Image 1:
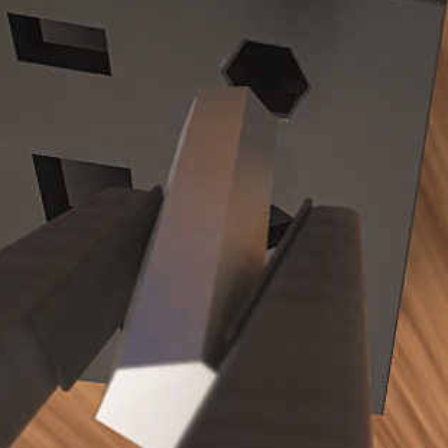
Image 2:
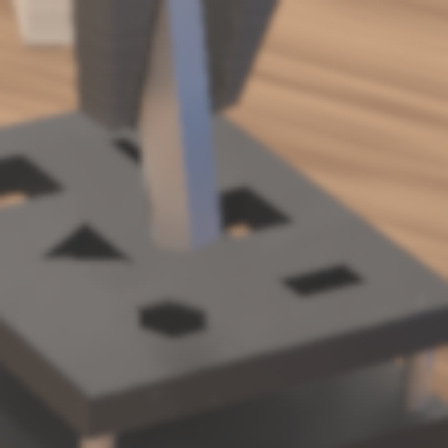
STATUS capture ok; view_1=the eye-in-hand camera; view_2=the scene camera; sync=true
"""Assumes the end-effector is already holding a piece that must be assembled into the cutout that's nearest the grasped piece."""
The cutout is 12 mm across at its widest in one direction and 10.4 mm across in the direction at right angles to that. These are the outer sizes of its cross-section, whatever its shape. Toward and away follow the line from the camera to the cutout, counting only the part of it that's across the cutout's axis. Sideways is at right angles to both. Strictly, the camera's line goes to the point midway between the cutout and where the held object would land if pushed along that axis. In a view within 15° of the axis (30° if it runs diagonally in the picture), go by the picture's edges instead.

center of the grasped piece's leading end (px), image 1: (231, 123)
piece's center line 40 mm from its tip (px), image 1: (188, 344)
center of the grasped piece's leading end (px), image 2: (185, 232)
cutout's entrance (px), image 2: (171, 318)
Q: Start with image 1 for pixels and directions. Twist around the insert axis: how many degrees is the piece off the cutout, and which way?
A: 8.3°, counterclockwise
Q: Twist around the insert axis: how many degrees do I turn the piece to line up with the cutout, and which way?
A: 8.3°, clockwise
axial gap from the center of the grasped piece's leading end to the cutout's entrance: 15.0 mm
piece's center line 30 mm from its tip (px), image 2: (169, 62)
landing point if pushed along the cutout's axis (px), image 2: (178, 316)
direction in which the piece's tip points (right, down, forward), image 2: [0.12, 0.79, 0.60]
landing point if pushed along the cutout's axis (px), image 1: (258, 78)
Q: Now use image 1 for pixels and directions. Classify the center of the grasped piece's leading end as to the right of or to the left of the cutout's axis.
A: left
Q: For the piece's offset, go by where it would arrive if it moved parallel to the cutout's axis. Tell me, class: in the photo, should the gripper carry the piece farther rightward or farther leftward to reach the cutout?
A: It should carry it farther rightward.
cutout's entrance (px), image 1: (266, 80)
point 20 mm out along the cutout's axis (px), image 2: (180, 204)
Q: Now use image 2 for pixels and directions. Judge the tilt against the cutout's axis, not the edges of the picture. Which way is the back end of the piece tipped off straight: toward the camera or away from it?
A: The back end is tipped toward the camera.
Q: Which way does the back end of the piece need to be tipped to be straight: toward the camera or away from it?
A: The back end needs to be tipped away from the camera.
